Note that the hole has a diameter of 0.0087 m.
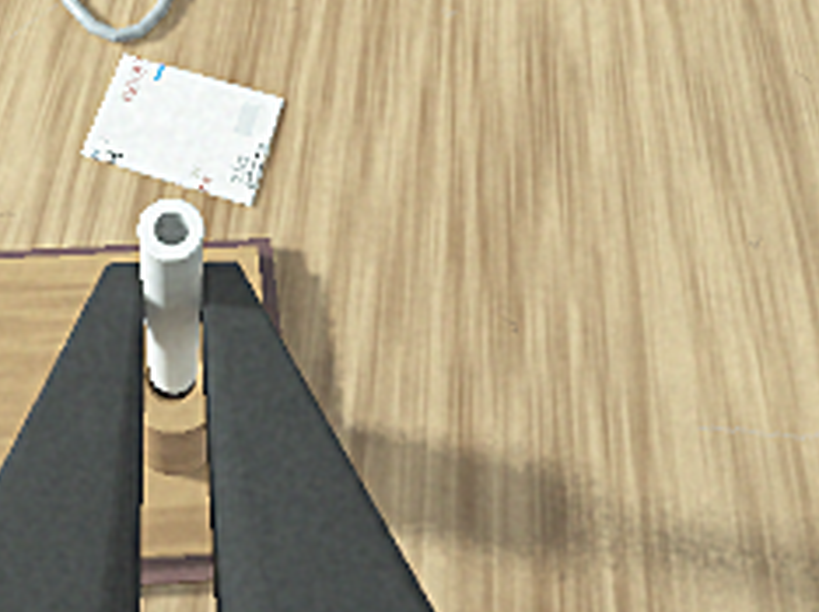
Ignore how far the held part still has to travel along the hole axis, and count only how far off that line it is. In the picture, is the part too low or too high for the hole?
It's too low in the picture.
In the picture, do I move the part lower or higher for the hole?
Move it higher in the picture.
